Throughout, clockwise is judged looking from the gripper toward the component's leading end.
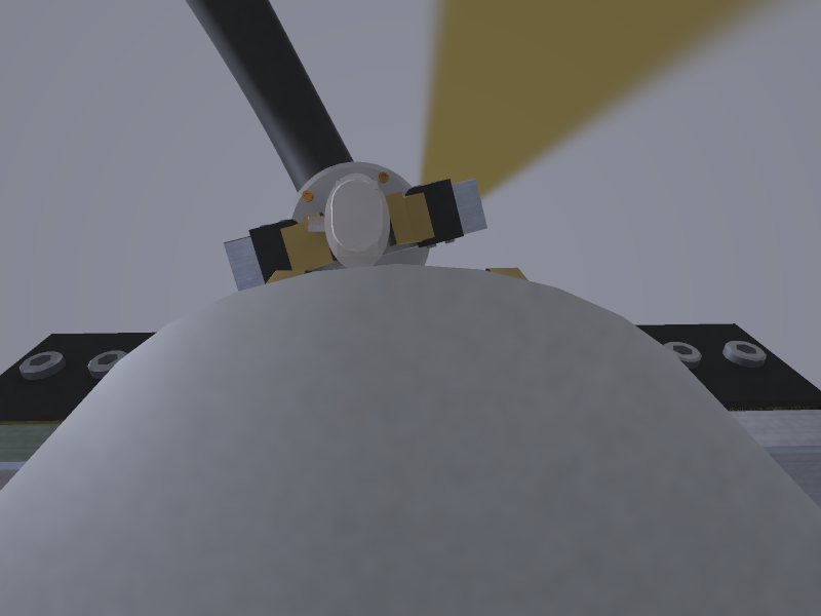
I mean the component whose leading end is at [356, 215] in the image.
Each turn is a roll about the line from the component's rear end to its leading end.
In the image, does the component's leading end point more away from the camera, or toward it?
toward
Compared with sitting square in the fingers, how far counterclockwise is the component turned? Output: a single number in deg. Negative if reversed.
+14
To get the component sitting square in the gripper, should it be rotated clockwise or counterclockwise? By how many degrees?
clockwise, 14°
